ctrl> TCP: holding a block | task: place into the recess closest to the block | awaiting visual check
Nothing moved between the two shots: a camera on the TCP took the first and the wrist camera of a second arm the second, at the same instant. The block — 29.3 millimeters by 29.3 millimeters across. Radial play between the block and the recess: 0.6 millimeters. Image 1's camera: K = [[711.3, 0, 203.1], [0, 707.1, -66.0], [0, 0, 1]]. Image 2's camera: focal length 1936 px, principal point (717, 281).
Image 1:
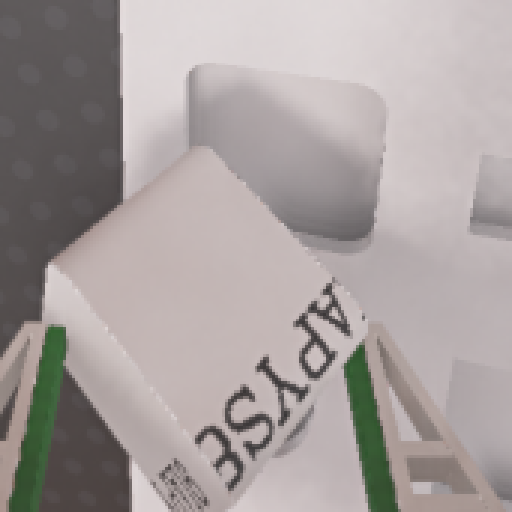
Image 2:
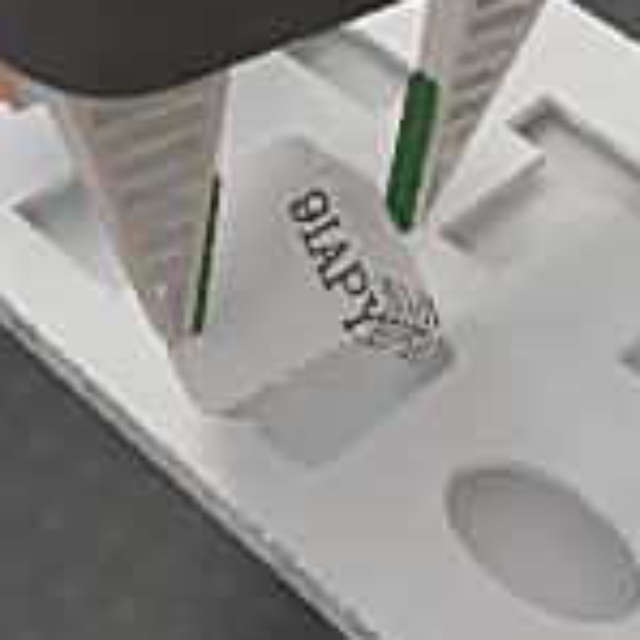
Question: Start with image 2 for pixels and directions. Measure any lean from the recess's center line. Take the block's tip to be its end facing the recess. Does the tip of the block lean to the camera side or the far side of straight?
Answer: It leans to the far side, by 27°.
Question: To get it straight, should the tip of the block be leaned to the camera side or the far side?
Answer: Lean it 27° to the camera side.
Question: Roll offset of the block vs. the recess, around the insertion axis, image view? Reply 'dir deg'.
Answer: cw 23
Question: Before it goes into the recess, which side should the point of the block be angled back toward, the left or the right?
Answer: It should be angled back toward the left.
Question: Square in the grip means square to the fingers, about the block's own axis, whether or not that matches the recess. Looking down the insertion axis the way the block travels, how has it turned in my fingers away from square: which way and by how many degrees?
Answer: Clockwise, 16 degrees
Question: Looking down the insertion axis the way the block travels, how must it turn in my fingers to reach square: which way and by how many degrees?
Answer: Counterclockwise, 16 degrees
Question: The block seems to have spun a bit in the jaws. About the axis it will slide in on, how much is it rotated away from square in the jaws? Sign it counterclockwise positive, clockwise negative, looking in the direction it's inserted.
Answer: -16°
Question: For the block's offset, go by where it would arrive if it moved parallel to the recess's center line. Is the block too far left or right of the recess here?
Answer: right
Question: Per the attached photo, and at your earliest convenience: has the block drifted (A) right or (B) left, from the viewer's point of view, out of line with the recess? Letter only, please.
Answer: A
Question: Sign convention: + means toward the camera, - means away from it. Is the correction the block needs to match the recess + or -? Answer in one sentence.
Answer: The correction is -.
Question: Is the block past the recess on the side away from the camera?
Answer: No
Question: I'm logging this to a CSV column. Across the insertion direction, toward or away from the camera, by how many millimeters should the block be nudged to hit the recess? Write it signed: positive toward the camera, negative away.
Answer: -3.9
